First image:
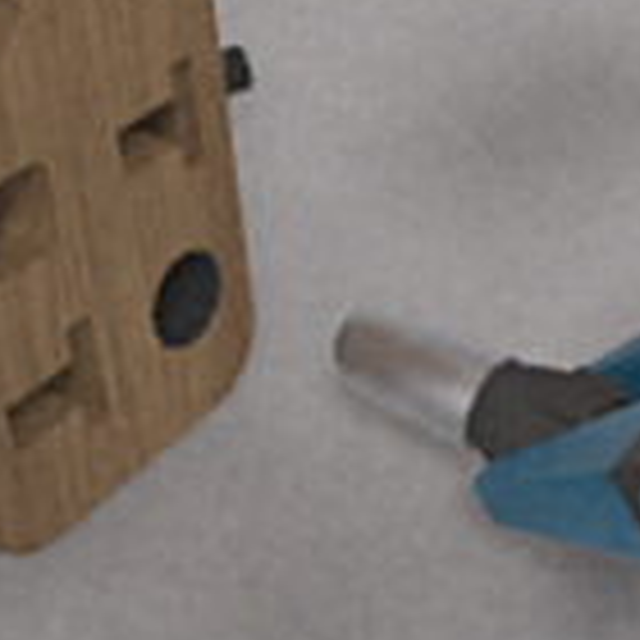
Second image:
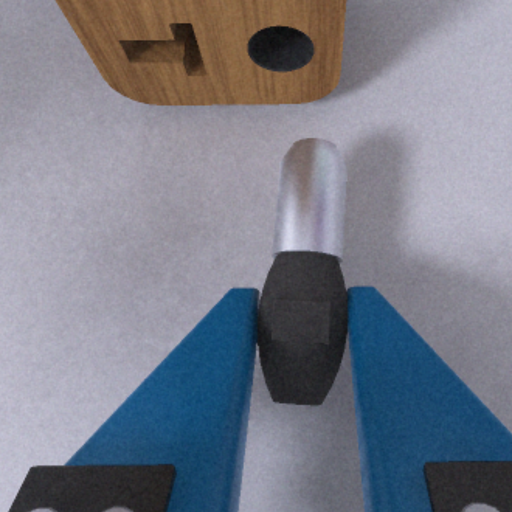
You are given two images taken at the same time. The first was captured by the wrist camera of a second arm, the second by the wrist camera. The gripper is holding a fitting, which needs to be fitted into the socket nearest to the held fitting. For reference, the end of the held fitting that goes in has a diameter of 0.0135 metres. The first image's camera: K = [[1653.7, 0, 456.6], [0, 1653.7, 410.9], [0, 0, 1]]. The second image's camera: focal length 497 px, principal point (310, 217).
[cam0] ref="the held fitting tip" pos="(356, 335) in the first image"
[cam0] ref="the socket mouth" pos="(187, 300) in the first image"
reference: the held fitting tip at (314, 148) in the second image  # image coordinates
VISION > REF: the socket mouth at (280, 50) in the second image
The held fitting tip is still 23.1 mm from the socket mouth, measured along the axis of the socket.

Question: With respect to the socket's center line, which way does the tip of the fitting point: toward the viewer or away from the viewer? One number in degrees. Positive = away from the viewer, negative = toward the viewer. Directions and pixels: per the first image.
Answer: 0.1

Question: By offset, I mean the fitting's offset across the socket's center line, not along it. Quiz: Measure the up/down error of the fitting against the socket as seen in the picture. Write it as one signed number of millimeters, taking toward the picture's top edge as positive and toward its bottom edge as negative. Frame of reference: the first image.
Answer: +2.9 mm

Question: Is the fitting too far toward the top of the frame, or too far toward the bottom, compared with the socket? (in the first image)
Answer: Too far toward the top

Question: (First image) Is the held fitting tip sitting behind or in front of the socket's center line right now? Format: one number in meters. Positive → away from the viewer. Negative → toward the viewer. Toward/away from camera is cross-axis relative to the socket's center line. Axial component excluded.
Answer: 0.0069

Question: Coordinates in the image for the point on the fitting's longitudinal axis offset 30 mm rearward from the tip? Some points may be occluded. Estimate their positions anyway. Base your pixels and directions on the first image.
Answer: (539, 427)

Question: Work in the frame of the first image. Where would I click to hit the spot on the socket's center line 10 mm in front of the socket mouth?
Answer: (244, 320)

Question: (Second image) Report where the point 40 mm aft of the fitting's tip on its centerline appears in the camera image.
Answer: (300, 350)

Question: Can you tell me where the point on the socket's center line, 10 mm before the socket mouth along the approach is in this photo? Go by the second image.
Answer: (280, 88)

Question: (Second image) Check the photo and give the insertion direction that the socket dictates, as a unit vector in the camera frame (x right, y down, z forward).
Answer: [-0.01, -0.93, 0.38]

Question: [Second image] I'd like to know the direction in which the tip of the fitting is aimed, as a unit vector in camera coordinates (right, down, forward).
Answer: [0.07, -0.95, 0.30]

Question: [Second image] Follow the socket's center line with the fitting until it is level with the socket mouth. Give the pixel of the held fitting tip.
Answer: (313, 57)

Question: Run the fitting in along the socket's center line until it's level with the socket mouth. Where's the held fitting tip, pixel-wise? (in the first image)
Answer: (222, 290)

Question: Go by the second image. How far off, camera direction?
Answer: 2.2 mm too far from the camera.

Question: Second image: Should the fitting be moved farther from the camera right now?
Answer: No

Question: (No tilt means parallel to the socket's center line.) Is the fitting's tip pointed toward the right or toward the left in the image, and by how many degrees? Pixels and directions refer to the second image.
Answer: Toward the right, 4.2°
